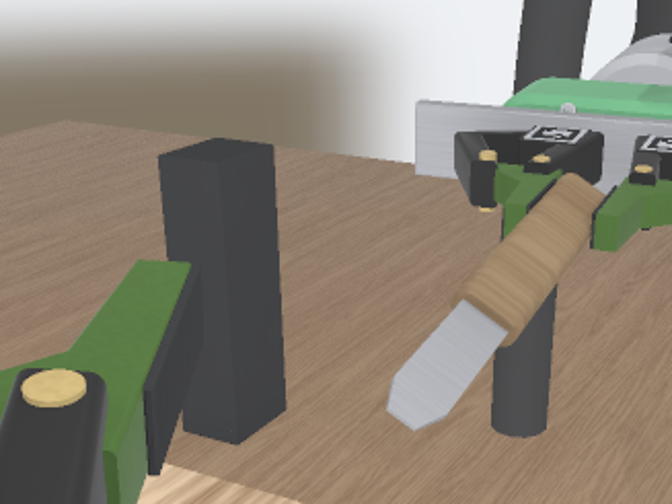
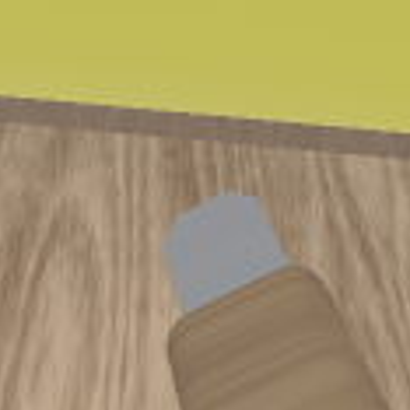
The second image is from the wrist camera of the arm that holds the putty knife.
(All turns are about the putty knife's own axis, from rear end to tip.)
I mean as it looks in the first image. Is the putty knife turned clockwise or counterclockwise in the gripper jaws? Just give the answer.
clockwise
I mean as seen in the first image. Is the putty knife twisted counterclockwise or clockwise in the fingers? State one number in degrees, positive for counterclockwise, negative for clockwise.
-31
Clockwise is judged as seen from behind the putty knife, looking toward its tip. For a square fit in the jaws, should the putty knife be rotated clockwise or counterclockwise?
clockwise
